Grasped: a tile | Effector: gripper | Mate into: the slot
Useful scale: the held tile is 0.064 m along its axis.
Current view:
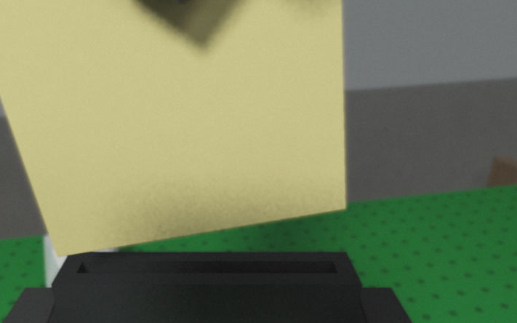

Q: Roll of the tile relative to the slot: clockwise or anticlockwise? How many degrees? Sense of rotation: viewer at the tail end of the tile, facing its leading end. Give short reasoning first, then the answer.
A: Across its leading end, its midline runs from (59, 252) to (342, 205)
Matched to the slot, that would run from (63, 246) to (345, 210)
So it's rolled about 5° anticlockwise
Final answer: anticlockwise, 5°

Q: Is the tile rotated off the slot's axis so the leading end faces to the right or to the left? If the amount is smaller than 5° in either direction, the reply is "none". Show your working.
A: Leading end at (201, 228)
30 mm back along its center line: (175, 85)
If it were straight, that would be at (198, 83)
The difference has a component of 23.5 px to the left
At about 5.49 px/mm, that's 23.5 / 5.49 = 4.3 mm
Its tail end leans asin(4.3 / 30) = 8° that way, so its leading end points to the right
Final answer: right

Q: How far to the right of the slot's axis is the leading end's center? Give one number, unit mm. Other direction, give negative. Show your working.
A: Leading end at (201, 228), slot at (207, 267)
Gap along the axis ≈ 14.4 mm
Pushed straight in, it lands at (202, 284)
Its miss has a component of 5.0 px to the left
Scale that way ≈ 4.28 px/mm
Offset = 5.0 / 4.28 = 1.2 mm
Final answer: -1.2

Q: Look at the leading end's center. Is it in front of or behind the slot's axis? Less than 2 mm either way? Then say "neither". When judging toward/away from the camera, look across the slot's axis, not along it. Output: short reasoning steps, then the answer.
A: Leading end at (201, 228), slot at (207, 267)
Gap along the axis ≈ 14.4 mm
Pushed straight in, it lands at (202, 284)
Its miss has a component of 17.5 px toward the viewer
Scale that way ≈ 2.45 px/mm
Offset = 17.5 / 2.45 = 7.1 mm
Final answer: in front
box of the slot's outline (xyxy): [76, 261, 337, 273]
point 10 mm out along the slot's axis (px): (206, 230)
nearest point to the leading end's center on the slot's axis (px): (206, 213)
